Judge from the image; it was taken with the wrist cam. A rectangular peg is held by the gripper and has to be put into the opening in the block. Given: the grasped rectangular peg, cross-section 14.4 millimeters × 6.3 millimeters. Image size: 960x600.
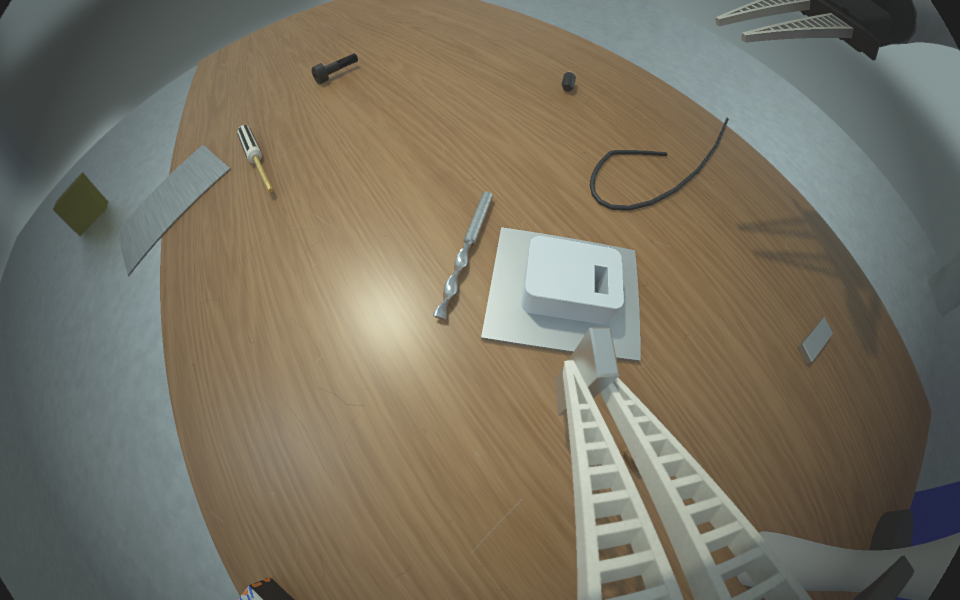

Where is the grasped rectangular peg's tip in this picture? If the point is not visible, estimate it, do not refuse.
(564, 397)
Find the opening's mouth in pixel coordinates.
(601, 279)
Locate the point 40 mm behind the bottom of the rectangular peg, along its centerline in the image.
(598, 358)
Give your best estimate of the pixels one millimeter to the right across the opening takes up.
2.0
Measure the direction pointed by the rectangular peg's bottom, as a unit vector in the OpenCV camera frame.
[0.00, 0.53, 0.85]
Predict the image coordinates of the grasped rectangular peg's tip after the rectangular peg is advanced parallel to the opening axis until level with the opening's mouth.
(563, 398)
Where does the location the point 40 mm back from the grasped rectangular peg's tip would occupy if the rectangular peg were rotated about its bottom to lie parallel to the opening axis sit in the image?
(597, 368)
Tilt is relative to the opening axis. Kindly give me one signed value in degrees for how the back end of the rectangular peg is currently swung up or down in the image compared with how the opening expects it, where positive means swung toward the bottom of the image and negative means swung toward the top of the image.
-5°
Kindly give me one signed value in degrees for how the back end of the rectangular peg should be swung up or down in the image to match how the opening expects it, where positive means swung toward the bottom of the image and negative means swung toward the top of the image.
+5°
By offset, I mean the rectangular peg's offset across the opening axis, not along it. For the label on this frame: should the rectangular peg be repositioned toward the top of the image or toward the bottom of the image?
Top
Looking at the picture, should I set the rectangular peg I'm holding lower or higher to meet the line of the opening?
higher
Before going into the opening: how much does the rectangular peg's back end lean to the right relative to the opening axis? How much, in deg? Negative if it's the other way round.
1
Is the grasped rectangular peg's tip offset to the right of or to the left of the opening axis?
Left
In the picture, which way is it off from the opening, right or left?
left
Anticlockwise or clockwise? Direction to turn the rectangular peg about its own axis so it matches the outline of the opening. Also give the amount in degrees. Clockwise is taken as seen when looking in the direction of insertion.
Clockwise, 11°
